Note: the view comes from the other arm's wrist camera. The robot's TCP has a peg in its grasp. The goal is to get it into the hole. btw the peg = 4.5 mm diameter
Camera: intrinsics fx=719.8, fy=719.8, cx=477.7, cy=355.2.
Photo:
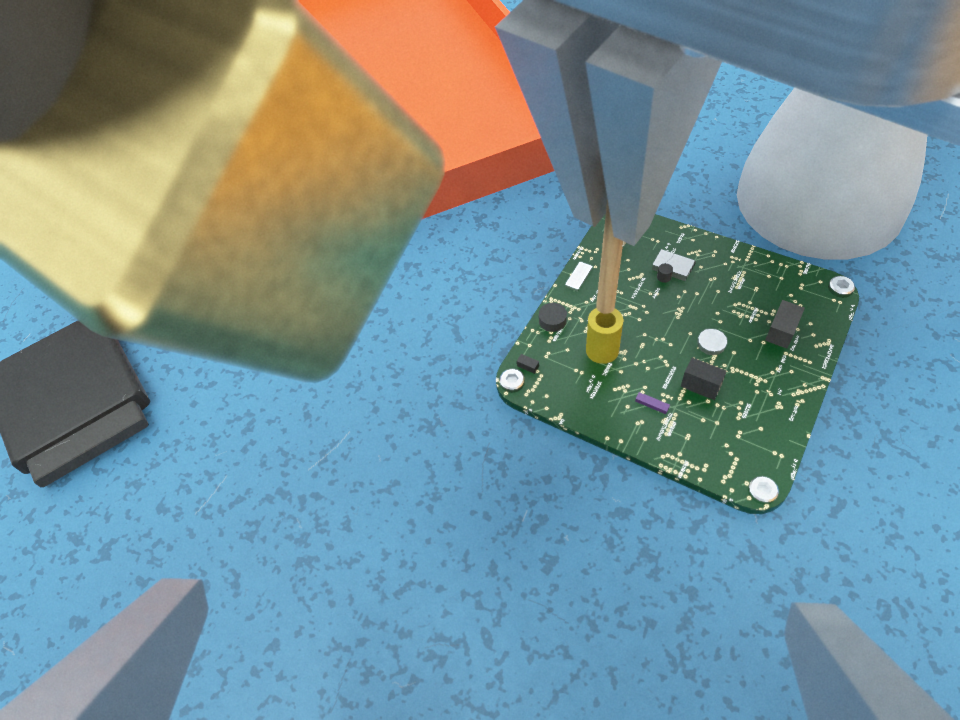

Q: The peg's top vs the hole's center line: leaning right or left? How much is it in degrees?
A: 0.5° right
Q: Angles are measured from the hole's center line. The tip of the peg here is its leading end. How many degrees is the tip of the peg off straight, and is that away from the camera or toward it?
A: 6.9°, toward the camera
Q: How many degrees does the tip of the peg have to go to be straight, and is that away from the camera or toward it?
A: 6.9°, away from the camera
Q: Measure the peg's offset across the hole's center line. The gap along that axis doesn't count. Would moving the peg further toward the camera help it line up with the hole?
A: No
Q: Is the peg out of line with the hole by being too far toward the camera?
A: Yes
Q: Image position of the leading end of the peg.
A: (605, 307)
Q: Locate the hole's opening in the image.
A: (605, 319)
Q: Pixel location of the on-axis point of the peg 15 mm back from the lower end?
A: (610, 260)
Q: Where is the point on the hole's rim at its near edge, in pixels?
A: (604, 327)
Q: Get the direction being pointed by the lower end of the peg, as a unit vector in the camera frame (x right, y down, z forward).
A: [0.05, 0.66, 0.75]
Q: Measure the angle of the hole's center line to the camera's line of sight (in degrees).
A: 37.6
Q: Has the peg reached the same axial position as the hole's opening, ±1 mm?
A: No
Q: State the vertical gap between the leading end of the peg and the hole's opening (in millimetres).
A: 6
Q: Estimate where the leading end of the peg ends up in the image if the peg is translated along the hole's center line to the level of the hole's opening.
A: (603, 322)
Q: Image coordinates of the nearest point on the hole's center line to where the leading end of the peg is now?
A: (607, 304)
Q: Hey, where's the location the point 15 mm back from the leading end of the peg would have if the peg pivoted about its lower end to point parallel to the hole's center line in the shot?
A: (609, 266)
